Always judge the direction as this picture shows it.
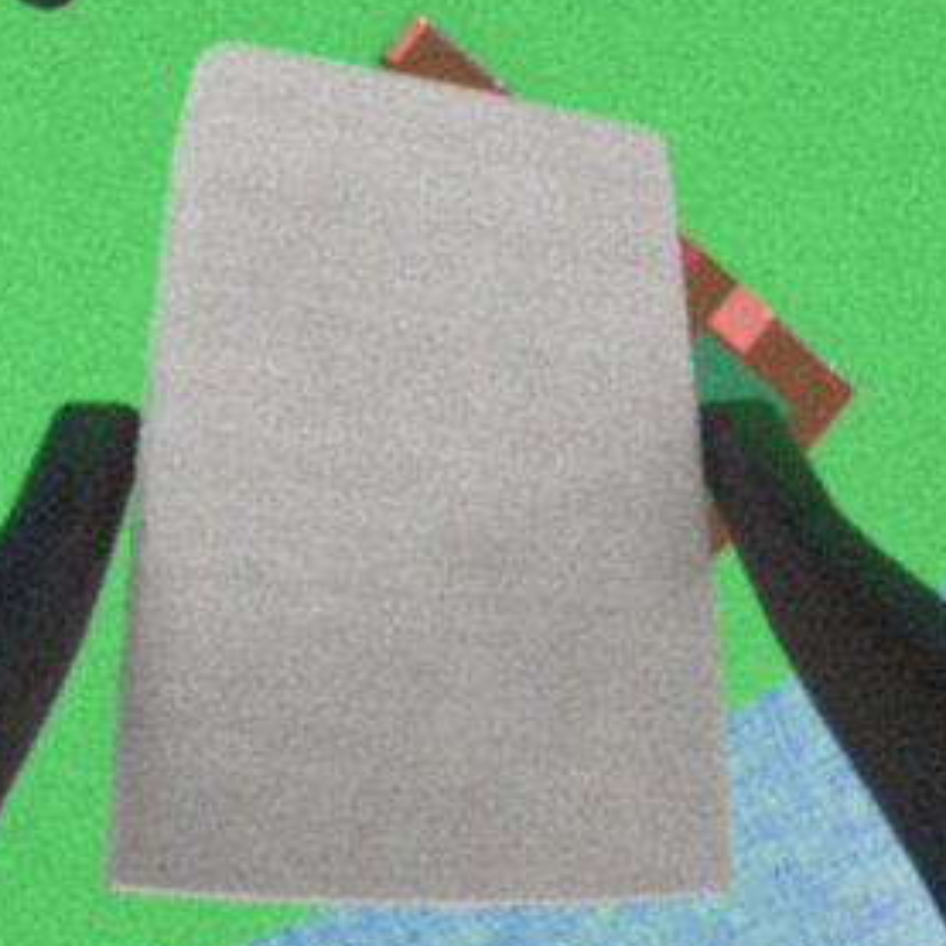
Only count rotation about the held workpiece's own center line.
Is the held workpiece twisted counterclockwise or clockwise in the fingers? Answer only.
clockwise

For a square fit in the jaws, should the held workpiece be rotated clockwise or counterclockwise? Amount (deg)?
16° counterclockwise
